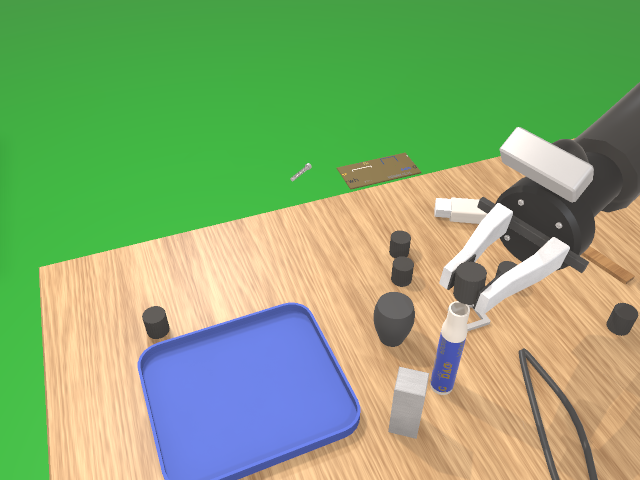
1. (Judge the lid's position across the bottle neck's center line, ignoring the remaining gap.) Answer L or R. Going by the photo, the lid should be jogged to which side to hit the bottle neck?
L

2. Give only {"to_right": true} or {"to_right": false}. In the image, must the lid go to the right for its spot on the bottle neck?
{"to_right": false}

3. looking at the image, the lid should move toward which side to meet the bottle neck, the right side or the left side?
the left side

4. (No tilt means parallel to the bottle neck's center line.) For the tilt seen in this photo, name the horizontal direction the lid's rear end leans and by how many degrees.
Left, 4°

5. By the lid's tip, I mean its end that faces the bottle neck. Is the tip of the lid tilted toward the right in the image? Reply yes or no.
yes

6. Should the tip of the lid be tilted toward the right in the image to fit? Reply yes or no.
no

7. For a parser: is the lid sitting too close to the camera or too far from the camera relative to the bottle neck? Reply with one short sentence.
It is too close to the camera.
